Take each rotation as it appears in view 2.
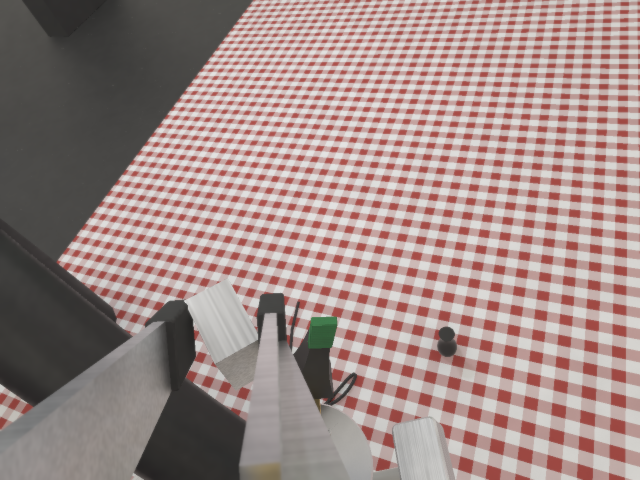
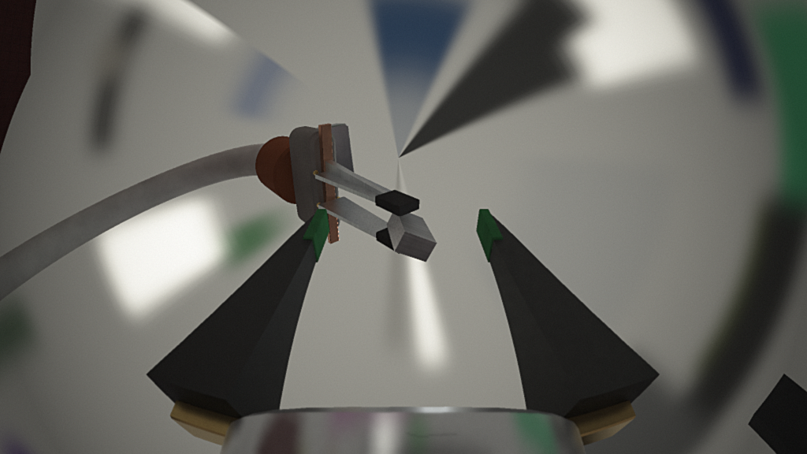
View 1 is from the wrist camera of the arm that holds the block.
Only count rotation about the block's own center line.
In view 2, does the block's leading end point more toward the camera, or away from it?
Toward
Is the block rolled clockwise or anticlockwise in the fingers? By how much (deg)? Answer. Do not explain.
25° clockwise
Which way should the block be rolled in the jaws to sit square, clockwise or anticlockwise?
Anticlockwise
